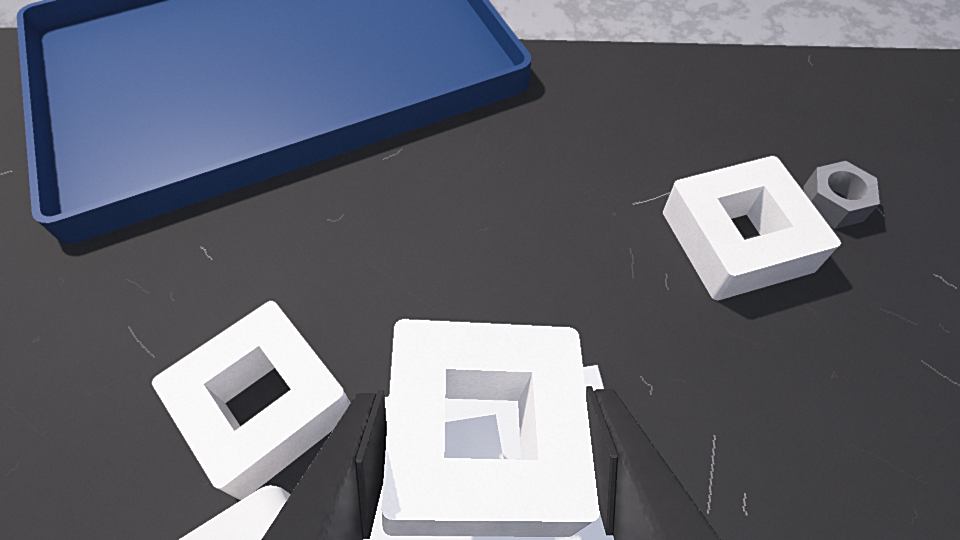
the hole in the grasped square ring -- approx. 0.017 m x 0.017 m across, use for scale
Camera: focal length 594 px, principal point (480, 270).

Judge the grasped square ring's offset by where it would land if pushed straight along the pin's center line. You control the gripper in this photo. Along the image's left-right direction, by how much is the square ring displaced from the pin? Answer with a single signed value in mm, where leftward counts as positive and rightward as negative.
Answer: -2 mm
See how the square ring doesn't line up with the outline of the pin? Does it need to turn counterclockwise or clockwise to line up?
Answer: counterclockwise
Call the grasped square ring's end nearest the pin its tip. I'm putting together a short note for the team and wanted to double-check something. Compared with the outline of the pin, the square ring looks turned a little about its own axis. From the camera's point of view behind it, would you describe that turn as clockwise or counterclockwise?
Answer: Clockwise
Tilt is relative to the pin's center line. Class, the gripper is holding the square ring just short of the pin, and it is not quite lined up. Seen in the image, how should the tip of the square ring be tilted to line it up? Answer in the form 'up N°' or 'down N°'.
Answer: up 2°
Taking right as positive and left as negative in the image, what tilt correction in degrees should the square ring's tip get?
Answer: 8°
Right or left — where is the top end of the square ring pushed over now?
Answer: It is pushed over to the right.
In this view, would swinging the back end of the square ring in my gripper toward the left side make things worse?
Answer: No
